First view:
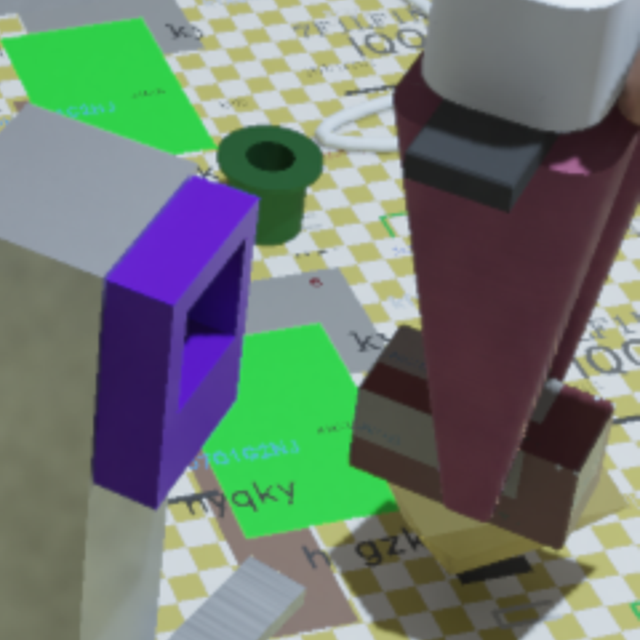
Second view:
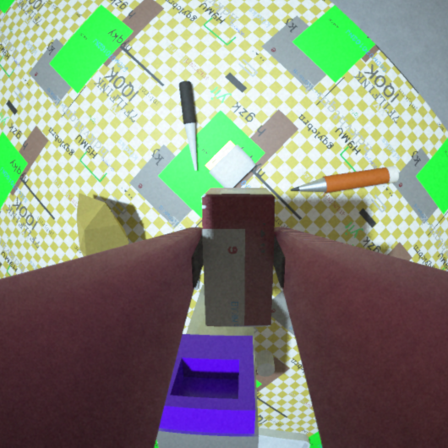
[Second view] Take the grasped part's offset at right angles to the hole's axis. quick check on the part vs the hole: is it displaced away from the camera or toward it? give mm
toward the camera, 14 mm

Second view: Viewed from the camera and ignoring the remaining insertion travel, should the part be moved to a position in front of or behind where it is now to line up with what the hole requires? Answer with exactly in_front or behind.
behind

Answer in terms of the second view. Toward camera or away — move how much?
14 mm away from the camera.

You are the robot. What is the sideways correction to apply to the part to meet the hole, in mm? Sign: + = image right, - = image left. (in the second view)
-14 mm
